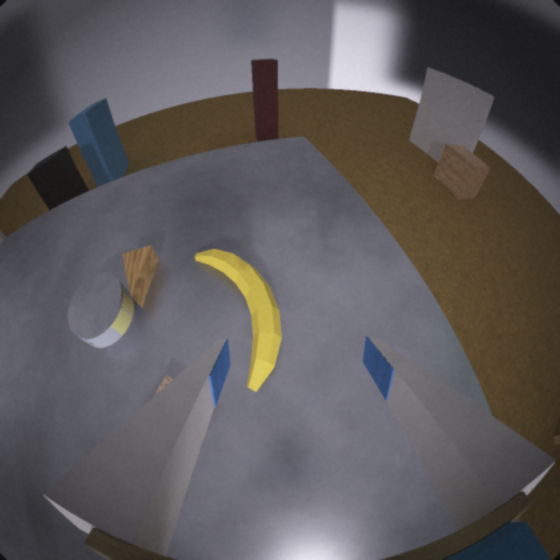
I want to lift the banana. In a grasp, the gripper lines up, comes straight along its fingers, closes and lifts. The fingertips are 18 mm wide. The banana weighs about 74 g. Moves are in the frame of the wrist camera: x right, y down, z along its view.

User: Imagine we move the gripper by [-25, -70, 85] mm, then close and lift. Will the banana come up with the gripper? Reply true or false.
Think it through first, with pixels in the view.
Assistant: Open fingertips: [221, 250] and [308, 249]
Their height above the table: 61 mm
Way in: clear.
Between the pads: nothing. They close 42 mm to the side of it.
Answer: false
